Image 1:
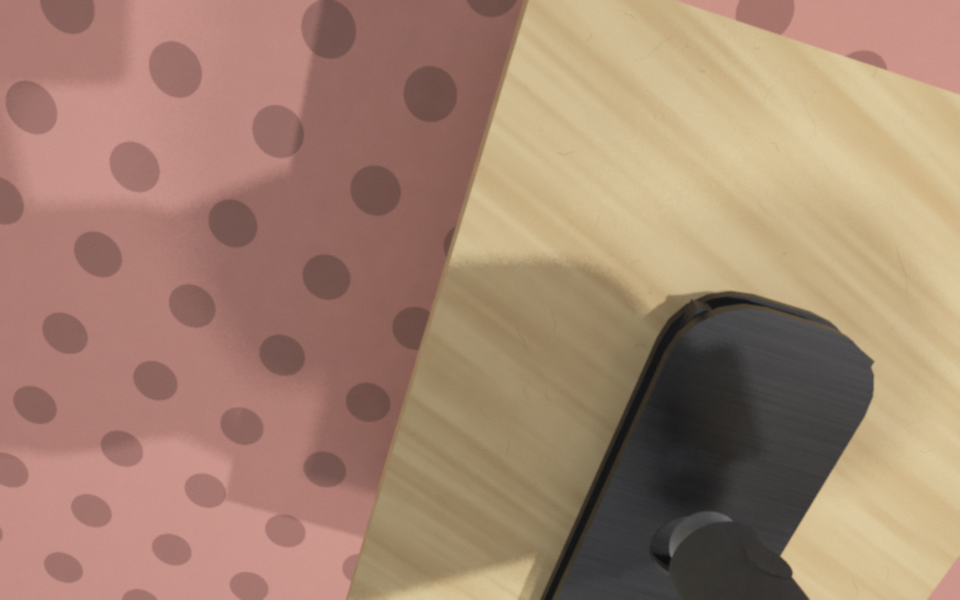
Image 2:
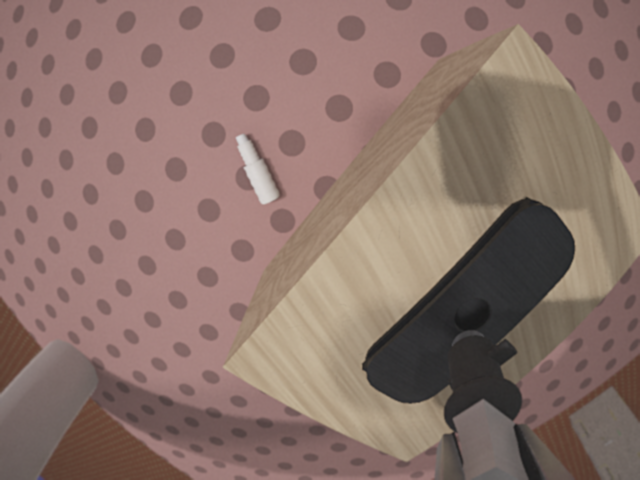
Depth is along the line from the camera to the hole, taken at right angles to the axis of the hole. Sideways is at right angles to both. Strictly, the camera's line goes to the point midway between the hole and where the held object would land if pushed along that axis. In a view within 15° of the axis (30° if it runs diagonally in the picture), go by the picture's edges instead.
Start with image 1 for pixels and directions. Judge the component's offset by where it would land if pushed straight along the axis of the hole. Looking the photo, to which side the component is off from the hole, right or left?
Right

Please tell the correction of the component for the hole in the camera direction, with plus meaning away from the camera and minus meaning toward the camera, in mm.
+7.3 mm

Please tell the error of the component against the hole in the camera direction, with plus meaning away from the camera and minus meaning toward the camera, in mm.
-7.3 mm

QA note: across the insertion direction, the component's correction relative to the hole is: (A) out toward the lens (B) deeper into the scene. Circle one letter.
B

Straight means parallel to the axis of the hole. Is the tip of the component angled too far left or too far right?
Too far left
